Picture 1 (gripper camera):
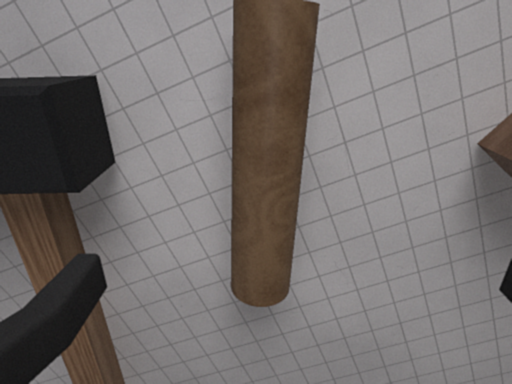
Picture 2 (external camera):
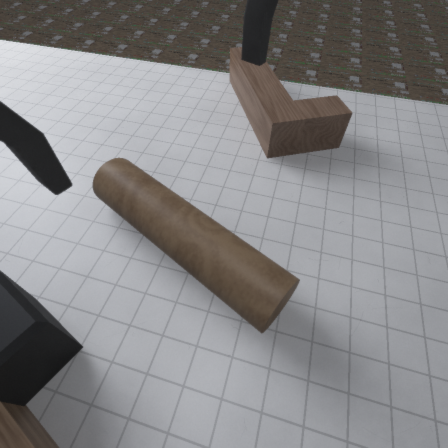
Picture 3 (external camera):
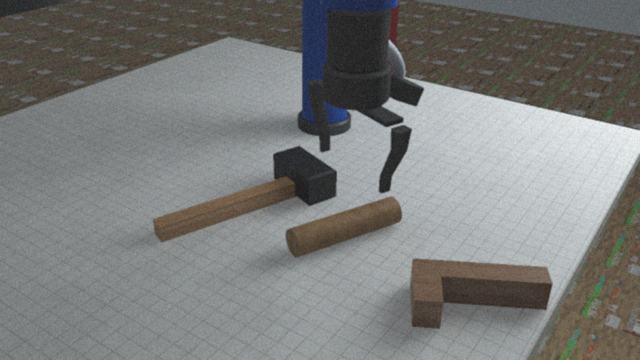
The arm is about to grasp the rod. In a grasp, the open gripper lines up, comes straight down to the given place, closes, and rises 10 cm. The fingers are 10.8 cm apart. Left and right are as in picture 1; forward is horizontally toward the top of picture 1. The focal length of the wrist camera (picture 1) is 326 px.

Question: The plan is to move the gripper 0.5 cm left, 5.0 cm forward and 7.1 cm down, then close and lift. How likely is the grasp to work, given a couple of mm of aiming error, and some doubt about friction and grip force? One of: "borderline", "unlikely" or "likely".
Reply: borderline
